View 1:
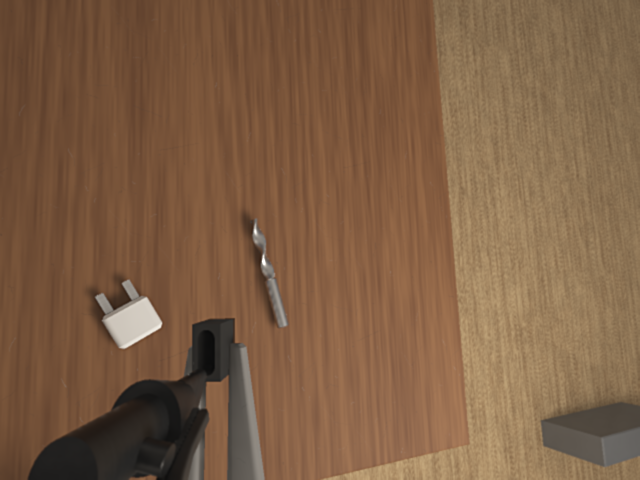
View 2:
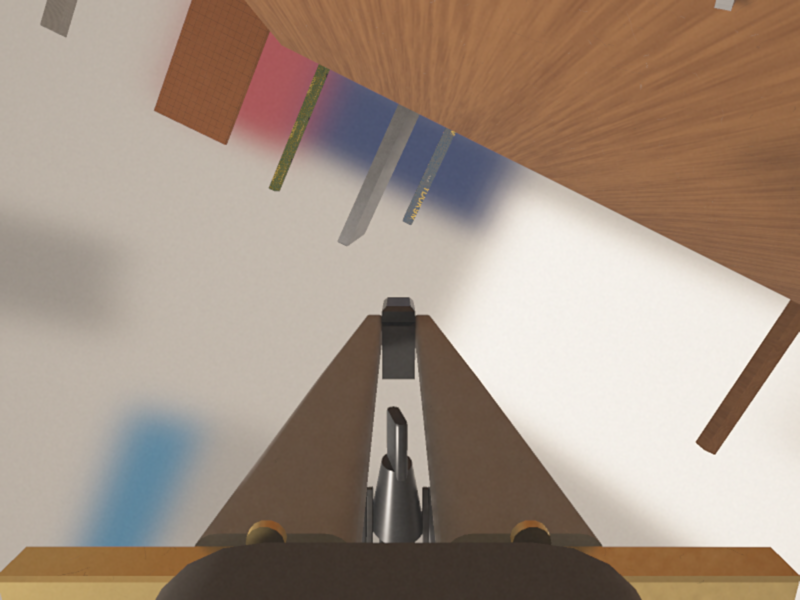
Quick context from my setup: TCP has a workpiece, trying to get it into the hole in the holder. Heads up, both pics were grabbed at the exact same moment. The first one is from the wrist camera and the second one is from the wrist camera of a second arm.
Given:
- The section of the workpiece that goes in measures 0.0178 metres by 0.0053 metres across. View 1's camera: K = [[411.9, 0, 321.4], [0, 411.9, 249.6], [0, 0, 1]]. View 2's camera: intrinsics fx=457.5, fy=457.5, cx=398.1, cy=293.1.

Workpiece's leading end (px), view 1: [196, 390]
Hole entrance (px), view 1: [206, 352]
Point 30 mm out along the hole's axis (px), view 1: [181, 367]
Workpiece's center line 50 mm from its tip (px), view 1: [138, 431]
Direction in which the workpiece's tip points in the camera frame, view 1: [0.03, 0.10, 0.99]
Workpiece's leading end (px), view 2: [396, 415]
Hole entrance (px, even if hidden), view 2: [398, 369]
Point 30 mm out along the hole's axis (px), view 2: [398, 437]
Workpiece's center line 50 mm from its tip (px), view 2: [396, 528]
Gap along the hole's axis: 15 mm
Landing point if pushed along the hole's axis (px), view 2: [396, 379]
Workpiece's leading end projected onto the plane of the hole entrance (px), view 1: [207, 381]
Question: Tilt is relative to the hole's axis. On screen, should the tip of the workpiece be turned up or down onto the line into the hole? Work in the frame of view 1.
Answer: up
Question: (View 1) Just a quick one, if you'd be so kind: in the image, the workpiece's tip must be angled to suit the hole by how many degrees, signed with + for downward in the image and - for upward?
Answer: -1.9°
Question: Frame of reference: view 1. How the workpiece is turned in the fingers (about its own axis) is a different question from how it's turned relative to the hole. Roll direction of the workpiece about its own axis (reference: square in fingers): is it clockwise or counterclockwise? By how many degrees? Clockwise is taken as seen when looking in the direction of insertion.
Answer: Clockwise, 14.3°
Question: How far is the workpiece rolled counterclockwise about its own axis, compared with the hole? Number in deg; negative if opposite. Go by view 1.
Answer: -14.3
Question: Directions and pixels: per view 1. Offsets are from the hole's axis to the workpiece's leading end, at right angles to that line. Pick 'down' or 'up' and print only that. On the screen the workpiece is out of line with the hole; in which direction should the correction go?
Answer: up
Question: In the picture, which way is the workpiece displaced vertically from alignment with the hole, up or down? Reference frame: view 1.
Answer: Down
